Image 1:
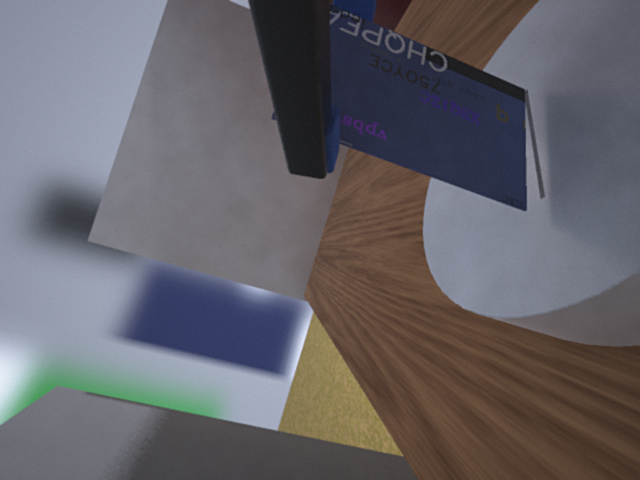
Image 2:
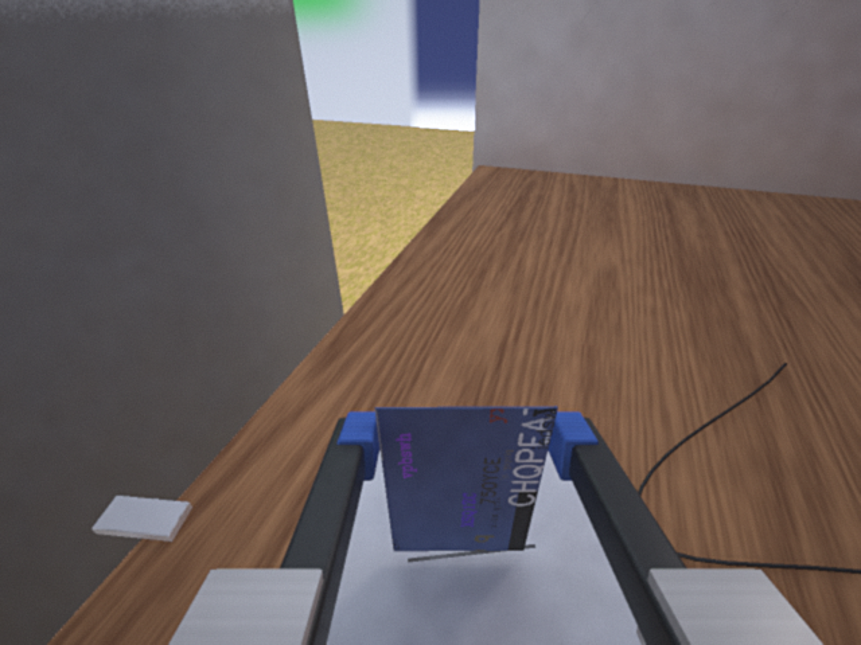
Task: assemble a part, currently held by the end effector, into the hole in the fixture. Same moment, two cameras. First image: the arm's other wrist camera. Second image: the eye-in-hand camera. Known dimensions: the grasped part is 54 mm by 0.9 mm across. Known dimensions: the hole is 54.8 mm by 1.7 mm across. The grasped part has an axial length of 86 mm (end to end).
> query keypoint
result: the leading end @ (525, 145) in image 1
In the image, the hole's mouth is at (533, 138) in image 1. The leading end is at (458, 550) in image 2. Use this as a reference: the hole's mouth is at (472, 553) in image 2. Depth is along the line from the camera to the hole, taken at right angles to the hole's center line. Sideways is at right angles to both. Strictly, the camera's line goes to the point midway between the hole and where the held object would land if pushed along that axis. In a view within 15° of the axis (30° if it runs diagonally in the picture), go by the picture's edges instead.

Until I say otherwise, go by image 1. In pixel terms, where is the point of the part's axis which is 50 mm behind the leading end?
(398, 94)
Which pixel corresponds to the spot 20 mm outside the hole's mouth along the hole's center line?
(486, 119)
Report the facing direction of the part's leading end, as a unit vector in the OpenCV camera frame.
[0.94, 0.29, 0.16]
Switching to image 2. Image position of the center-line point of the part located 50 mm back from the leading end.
(462, 479)
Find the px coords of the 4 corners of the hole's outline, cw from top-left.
(408, 558), (533, 544), (534, 548), (409, 562)
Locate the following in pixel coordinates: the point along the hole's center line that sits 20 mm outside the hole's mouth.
(474, 528)
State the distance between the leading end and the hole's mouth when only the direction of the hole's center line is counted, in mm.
4.6 mm
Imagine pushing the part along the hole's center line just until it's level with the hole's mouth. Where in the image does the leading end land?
(458, 555)
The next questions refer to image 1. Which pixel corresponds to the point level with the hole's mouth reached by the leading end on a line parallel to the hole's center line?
(536, 149)
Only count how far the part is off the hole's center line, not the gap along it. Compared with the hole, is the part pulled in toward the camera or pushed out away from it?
Pulled in
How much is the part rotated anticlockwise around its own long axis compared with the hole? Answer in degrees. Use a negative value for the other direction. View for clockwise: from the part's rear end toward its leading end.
-6
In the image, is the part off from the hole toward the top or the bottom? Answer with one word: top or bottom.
bottom
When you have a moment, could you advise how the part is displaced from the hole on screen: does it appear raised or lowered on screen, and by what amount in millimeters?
Lowered, 3.0 mm
